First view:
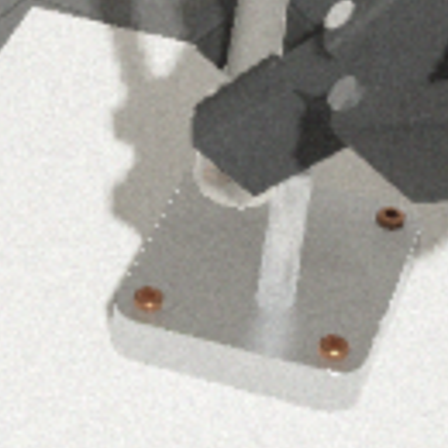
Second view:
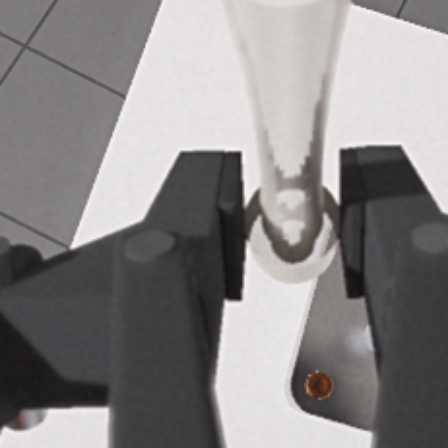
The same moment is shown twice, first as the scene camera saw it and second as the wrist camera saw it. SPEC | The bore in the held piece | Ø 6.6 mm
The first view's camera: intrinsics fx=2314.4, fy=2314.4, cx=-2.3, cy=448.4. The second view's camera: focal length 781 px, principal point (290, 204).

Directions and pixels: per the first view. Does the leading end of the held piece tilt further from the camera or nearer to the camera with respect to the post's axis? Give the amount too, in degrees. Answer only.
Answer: Further, 8°

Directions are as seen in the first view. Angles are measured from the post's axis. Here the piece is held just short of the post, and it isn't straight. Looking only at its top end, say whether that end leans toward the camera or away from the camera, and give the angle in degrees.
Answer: Toward the camera, 8°
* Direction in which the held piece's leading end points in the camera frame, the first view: [-0.03, 0.65, 0.76]
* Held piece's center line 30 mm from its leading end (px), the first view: (260, 17)
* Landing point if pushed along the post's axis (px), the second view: (283, 257)
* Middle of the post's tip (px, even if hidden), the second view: (418, 321)

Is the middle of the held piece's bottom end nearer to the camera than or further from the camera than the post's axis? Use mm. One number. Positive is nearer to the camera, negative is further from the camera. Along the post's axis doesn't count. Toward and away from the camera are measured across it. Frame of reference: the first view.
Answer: 22.6
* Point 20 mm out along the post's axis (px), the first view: (311, 56)
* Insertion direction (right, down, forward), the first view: [-0.04, 0.75, 0.66]
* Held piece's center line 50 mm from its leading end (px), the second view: (289, 117)
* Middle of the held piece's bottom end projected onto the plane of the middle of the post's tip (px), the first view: (228, 244)
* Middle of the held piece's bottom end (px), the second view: (293, 242)
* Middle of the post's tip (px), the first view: (294, 166)
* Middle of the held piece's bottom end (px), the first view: (237, 179)
